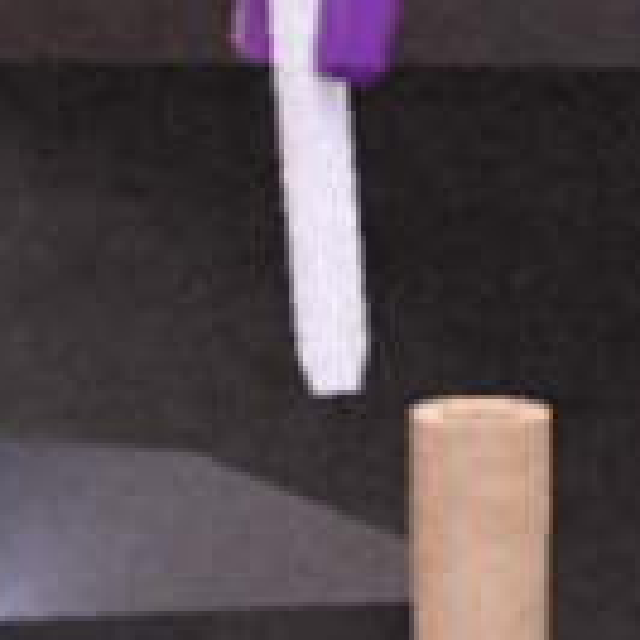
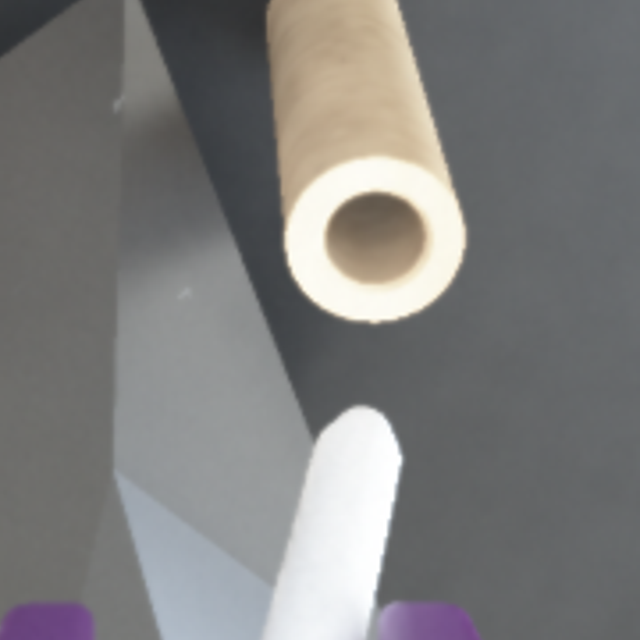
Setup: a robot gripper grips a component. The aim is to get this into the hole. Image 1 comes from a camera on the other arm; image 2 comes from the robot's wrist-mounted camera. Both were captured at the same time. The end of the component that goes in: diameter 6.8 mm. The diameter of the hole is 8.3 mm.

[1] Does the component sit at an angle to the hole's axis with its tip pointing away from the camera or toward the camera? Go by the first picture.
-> toward

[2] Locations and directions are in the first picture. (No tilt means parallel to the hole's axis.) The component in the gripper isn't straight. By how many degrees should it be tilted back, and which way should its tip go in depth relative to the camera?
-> 10°, tip away from the camera

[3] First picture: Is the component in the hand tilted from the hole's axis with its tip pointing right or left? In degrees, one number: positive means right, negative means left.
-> 4

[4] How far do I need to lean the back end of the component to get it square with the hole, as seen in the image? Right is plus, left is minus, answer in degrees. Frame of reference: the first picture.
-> 4°

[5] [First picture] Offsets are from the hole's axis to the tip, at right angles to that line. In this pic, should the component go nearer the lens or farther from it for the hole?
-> Farther

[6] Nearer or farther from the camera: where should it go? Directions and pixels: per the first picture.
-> farther
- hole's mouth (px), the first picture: (480, 412)
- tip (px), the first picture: (335, 390)
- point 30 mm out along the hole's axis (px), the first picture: (481, 111)
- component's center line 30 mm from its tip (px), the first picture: (311, 82)
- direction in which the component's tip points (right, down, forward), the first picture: [0.07, 0.97, 0.21]
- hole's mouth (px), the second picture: (375, 241)
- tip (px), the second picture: (362, 431)
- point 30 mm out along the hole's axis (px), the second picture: (410, 422)
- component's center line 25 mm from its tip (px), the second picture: (321, 604)
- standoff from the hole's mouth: 3.2 mm
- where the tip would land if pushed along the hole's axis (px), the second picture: (360, 412)
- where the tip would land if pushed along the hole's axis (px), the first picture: (335, 422)
